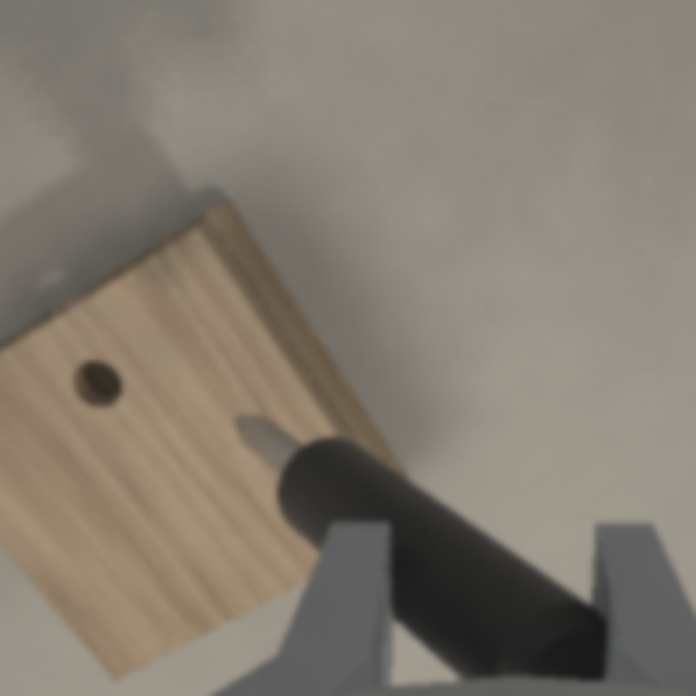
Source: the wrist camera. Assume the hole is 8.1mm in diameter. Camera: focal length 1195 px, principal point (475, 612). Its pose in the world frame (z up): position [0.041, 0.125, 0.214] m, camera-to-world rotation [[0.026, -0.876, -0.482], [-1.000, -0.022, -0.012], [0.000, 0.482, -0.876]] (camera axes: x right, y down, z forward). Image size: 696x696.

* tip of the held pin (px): (236, 416)
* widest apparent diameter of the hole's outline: 53 px
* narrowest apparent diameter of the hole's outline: 45 px
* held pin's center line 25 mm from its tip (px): (308, 473)
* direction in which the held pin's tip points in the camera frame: [-0.52, -0.41, 0.75]
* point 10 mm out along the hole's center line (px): (79, 404)
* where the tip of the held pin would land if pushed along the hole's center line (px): (265, 359)
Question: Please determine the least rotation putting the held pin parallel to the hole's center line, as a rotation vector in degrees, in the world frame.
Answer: [-31, -1, 0]
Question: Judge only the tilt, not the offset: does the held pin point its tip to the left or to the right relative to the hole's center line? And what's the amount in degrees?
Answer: 31 deg left
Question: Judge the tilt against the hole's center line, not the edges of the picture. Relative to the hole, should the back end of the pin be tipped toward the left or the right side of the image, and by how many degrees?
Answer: Toward the left side, 31 degrees
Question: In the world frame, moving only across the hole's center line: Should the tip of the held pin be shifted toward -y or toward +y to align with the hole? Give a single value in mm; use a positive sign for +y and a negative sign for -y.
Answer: +27.7
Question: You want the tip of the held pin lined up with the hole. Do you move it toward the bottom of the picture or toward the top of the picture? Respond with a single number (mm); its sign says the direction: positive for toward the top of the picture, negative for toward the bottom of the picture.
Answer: -4.1
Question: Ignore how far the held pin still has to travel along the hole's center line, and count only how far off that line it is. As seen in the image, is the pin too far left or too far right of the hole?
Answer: Too far right
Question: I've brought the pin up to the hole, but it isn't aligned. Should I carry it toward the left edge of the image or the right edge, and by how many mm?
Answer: The left edge, 27.8 mm
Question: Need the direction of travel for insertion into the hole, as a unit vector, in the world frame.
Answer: [0.00, 0.00, -1.00]
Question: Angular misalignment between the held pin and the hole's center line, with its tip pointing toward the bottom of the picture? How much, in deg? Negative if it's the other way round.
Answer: 0
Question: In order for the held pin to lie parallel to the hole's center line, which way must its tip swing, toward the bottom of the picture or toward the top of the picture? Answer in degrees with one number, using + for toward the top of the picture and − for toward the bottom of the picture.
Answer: 0
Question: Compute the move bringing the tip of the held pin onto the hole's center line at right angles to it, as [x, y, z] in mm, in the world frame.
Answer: [-4.9, 27.7, 0.0]
